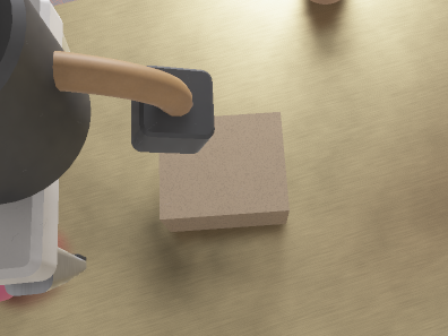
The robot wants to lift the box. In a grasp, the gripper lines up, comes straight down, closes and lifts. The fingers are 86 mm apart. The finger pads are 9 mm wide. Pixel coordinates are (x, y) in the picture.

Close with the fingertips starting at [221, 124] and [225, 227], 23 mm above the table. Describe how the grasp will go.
It's held firmly, and lifts cleanly.
